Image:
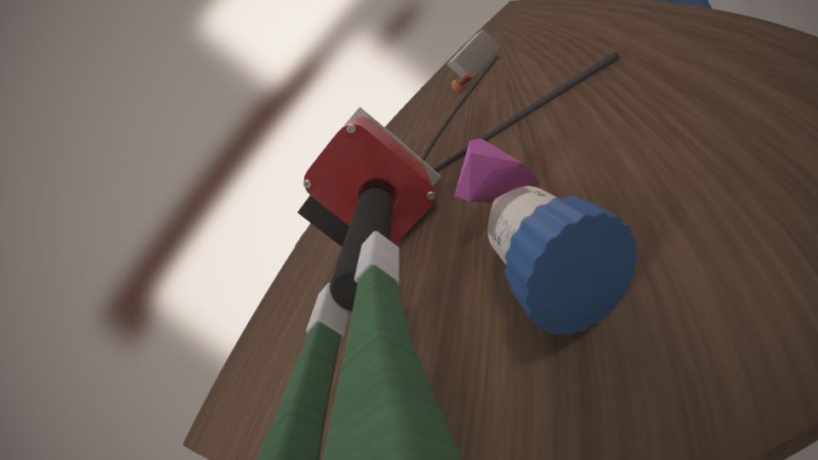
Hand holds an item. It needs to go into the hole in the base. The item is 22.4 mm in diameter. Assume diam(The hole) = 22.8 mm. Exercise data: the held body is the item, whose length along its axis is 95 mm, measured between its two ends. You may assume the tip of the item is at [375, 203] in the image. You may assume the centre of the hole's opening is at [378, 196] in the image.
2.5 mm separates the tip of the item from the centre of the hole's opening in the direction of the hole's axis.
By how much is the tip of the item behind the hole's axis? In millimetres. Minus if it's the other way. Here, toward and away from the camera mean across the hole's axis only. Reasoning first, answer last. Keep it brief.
Leading end at [375, 203], hole at [378, 196]
Gap along the axis ≈ 2.5 mm
Pushed straight in, it lands at [375, 202]
Its miss has a component of 6.1 px away from the viewer
Scale that way ≈ 1.45 px/mm
Offset = 6.1 / 1.45 = 4.2 mm
=> 4.2
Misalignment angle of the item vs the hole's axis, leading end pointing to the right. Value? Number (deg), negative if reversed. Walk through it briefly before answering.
Leading end at [375, 203]
30 mm back along its center line: [371, 223]
If it were straight, that would be at [372, 222]
The difference has a component of 0.8 px to the left
At about 1.78 px/mm, that's 0.8 / 1.78 = 0.4 mm
Its tail end leans asin(0.4 / 30) = 1° that way, so its leading end points to the right
=> 1
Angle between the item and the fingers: 2°
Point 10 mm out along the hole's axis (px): [377, 202]
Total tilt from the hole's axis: 2°
